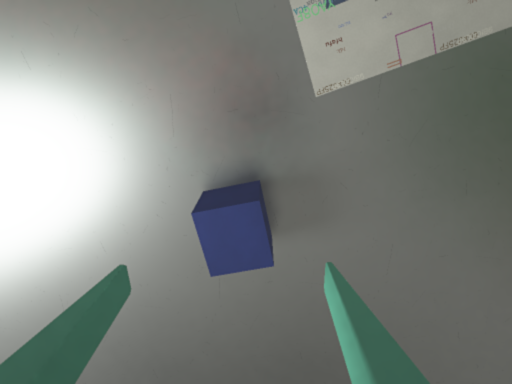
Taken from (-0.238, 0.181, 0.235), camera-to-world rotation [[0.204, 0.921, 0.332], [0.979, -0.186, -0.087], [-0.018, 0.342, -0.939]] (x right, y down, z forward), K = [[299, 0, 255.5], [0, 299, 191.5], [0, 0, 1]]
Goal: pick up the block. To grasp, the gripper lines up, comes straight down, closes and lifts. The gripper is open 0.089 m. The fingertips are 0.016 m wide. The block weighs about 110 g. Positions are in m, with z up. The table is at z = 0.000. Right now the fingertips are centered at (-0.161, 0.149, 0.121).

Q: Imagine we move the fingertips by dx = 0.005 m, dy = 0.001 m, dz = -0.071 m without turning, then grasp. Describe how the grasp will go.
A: The fingers miss it, and close on air.
